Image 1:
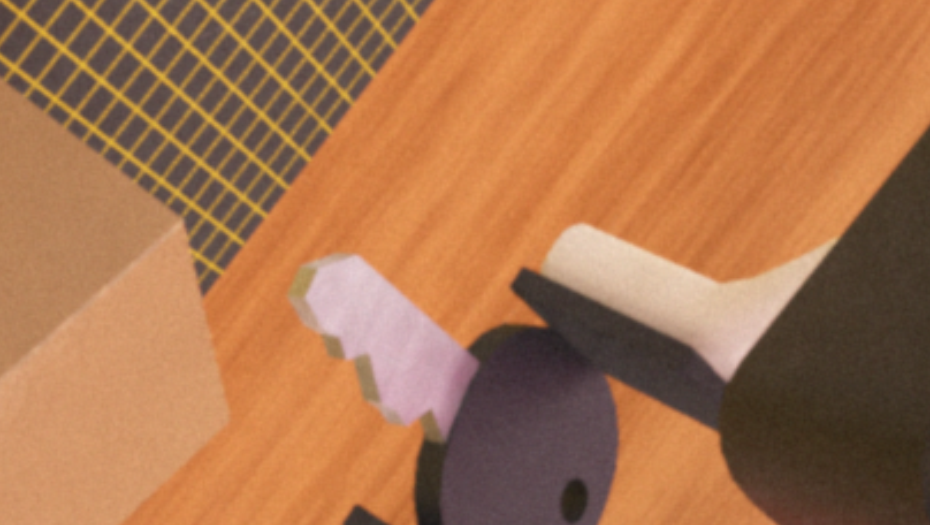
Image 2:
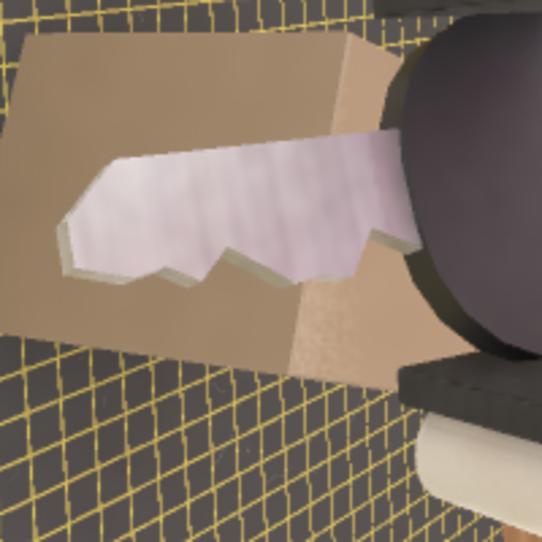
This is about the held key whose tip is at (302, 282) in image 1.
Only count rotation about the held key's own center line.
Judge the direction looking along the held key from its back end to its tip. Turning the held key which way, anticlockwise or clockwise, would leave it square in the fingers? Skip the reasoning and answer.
Anticlockwise

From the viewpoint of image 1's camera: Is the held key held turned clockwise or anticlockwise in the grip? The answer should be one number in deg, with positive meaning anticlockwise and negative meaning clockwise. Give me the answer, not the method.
+16

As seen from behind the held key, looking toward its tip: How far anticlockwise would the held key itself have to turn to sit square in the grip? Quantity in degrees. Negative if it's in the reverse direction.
+16

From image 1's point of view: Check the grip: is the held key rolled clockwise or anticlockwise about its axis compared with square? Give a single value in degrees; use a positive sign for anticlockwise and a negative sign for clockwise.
+16
